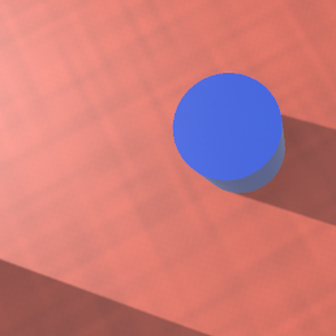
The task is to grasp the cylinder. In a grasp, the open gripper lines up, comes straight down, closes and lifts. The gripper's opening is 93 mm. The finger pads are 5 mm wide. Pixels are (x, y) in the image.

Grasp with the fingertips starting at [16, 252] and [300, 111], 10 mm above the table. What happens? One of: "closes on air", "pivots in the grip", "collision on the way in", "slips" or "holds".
holds
